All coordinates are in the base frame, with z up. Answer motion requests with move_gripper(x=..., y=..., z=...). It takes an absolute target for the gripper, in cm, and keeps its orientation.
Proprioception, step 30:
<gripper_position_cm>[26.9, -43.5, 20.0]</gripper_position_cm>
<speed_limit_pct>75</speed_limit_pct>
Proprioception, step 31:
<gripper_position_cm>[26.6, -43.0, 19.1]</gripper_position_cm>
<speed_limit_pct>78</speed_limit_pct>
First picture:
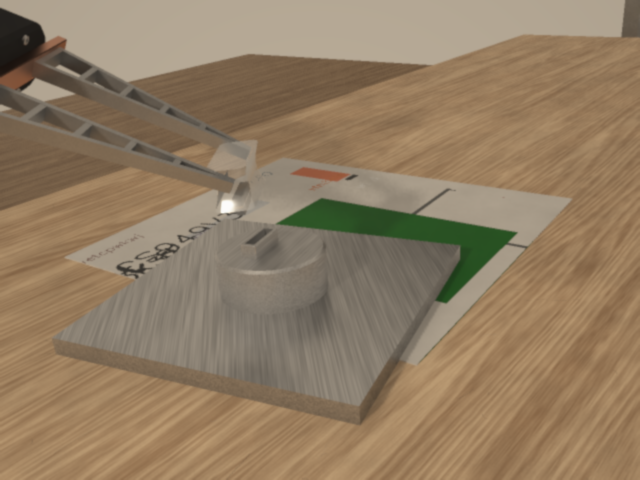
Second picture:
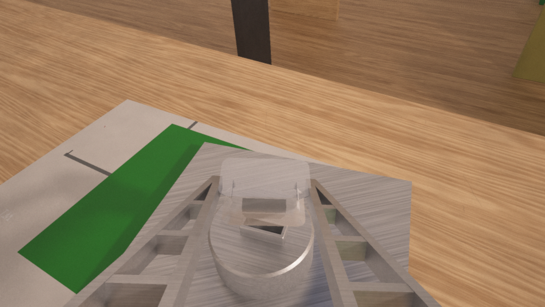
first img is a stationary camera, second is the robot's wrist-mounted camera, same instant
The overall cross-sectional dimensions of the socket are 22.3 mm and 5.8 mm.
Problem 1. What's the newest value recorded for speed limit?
78%
